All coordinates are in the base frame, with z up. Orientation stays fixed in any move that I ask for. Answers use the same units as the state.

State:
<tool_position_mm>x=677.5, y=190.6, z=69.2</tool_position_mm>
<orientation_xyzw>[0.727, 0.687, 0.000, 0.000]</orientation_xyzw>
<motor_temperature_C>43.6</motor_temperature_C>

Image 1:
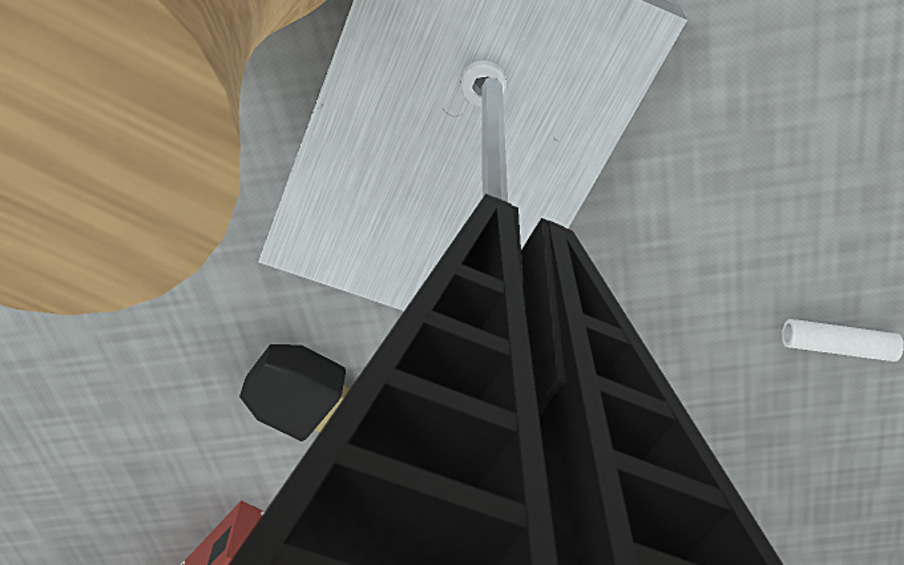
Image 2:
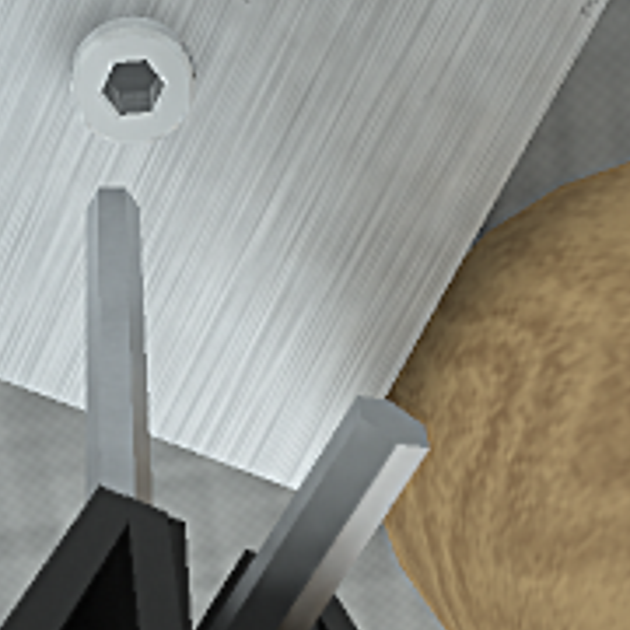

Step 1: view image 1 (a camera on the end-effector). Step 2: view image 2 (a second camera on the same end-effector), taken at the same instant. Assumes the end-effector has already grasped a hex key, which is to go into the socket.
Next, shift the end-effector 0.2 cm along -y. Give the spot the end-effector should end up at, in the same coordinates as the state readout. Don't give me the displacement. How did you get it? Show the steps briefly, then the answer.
Now at x=677.5, y=190.6, z=69.2
Move by x=0.0, y=-2.0, z=0.0
x: 677.5 + 0.0 = 677.5
y: 190.6 - 2.0 = 188.6
z: 69.2 + 0.0 = 69.2
=> x=677.5, y=188.6, z=69.2
